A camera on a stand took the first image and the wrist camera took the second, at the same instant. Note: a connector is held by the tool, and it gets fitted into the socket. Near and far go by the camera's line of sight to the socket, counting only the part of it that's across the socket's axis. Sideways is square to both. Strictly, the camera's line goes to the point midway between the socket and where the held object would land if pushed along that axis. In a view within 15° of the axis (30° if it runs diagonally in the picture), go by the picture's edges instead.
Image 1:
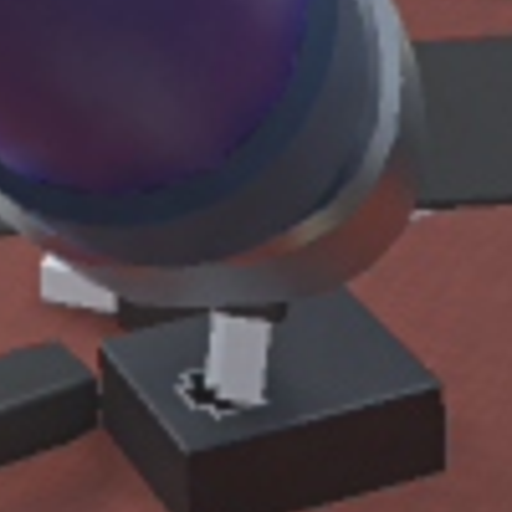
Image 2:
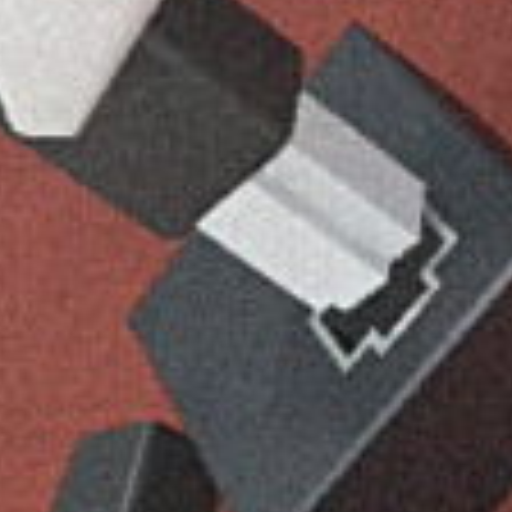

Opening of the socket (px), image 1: [223, 388]
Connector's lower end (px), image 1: [241, 384]
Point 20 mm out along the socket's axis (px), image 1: [217, 274]
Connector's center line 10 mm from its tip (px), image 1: [248, 326]
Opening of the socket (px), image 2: [380, 281]
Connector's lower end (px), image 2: [373, 250]
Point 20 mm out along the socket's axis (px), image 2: [202, 168]
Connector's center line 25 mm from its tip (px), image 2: [140, 81]
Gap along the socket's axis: 0.9 mm
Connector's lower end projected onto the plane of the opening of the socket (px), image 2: [380, 255]
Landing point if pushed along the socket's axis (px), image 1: [241, 389]
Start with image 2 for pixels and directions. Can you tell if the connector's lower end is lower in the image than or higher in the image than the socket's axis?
Higher
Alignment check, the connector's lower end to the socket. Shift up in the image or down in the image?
Down
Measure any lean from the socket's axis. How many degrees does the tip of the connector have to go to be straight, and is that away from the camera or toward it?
9°, away from the camera
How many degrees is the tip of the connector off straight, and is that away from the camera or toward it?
9°, toward the camera
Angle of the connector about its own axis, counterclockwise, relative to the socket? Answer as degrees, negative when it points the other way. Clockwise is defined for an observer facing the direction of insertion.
-28
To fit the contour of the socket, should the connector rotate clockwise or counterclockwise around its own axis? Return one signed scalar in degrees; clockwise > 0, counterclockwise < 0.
-28
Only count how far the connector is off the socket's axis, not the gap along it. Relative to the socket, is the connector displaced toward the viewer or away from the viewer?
Away from the viewer
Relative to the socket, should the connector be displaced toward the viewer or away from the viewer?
Toward the viewer
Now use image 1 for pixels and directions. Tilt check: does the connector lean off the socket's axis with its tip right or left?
Left
